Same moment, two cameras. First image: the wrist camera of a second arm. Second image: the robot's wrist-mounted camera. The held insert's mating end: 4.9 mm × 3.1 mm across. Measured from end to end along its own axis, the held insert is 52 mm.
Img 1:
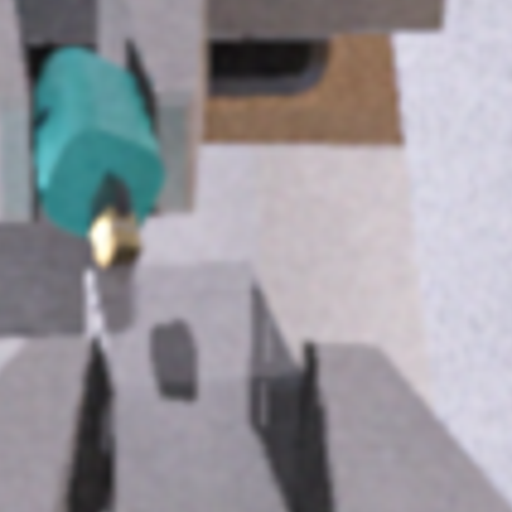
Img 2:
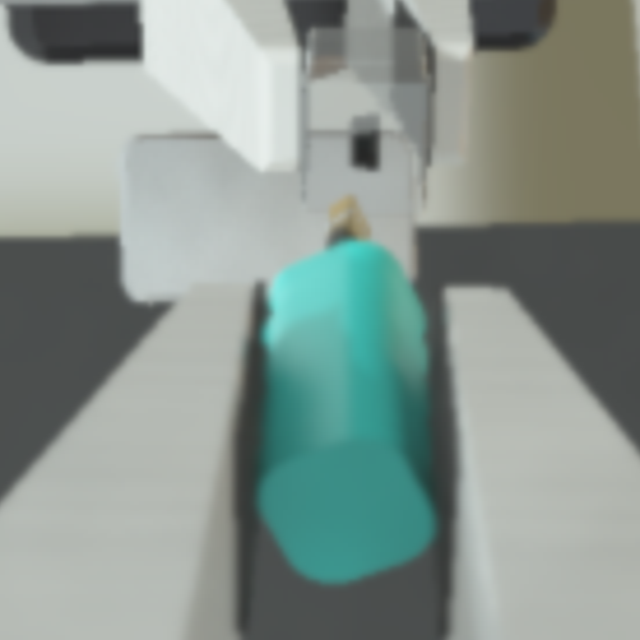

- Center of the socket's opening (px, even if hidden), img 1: [169, 345]
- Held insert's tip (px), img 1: [122, 262]
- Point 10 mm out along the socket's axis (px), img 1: [155, 301]
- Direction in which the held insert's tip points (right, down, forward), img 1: [0.15, 0.47, -0.87]
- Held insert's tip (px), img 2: [348, 216]
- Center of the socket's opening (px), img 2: [364, 151]
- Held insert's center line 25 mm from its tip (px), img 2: [347, 334]
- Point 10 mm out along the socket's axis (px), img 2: [365, 182]
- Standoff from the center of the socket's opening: 23 mm
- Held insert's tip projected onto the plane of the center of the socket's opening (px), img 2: [350, 141]
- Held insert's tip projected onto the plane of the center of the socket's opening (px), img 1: [149, 358]
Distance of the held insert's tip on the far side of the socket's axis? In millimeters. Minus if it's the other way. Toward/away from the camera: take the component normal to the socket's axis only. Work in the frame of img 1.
1
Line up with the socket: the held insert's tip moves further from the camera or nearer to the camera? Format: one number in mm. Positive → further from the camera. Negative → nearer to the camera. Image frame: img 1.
-1
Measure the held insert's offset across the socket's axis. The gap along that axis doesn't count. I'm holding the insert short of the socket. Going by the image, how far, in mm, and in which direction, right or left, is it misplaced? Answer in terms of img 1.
2 mm, left
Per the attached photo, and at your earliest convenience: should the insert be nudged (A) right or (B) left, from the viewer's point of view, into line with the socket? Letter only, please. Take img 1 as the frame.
A
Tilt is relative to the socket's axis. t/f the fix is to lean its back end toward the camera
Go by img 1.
false
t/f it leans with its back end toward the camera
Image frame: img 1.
true
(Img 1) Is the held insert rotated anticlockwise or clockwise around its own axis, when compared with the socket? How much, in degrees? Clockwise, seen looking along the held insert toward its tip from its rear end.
25° anticlockwise
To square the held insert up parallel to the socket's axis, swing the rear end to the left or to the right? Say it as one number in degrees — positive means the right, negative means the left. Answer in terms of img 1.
-1
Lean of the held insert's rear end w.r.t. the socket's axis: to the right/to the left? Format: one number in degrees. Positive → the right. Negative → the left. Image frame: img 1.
1
